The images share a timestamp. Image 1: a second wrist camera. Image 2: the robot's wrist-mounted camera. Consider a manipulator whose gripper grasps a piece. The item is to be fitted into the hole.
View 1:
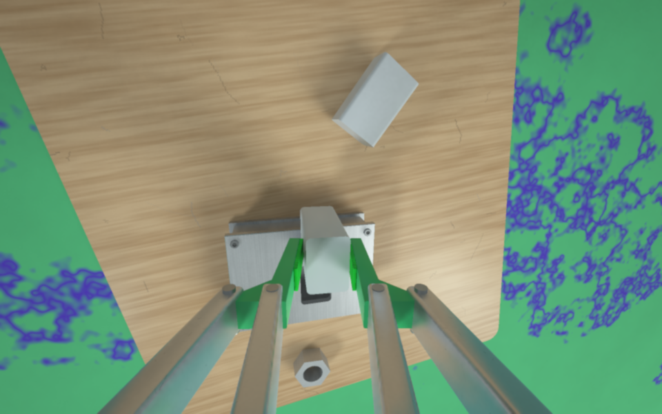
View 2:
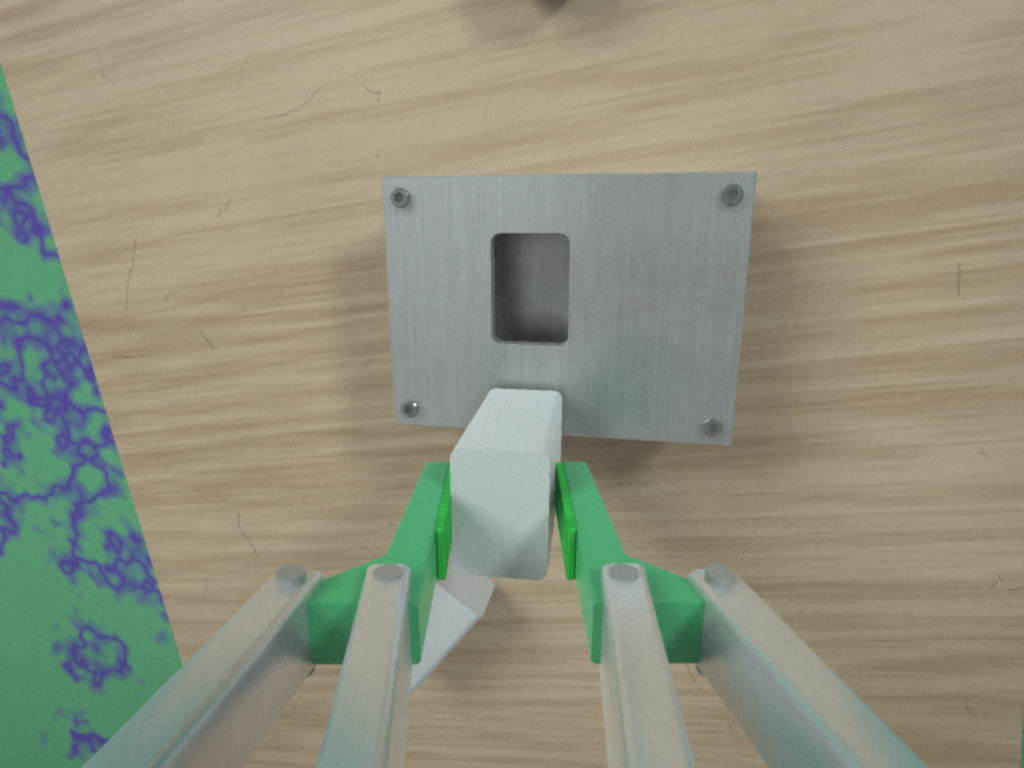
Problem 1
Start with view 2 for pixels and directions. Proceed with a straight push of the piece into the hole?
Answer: No. Swing the piece's tail end 4° left, pivoting on its tip. Move the piece 0.7 mm right and 41.8 mm up in the image. Then guide it straight in.
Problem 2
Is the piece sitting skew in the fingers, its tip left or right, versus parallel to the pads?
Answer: Right
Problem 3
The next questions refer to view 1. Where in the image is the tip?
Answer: [317, 228]
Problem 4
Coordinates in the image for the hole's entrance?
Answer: [316, 284]
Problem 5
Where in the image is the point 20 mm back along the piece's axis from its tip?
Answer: [321, 241]
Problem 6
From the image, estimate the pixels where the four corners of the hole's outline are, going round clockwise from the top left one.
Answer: [299, 266], [331, 262], [331, 300], [301, 305]
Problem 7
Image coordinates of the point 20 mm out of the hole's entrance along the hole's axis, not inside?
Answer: [321, 302]
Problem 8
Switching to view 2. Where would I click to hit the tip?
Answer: [524, 439]
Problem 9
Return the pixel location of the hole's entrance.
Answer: [529, 290]
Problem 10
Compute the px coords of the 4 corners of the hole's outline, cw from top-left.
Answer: [490, 232], [570, 233], [567, 346], [491, 343]
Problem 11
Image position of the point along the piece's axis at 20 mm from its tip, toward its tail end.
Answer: [515, 466]
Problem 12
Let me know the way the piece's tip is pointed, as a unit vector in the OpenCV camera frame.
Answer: [0.13, -0.25, 0.96]
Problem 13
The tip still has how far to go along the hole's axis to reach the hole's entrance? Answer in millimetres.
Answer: 2.8 mm
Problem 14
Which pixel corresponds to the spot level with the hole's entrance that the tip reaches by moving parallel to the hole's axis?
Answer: [526, 436]
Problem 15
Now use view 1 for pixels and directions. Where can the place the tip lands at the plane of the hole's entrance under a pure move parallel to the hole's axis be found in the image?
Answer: [316, 227]
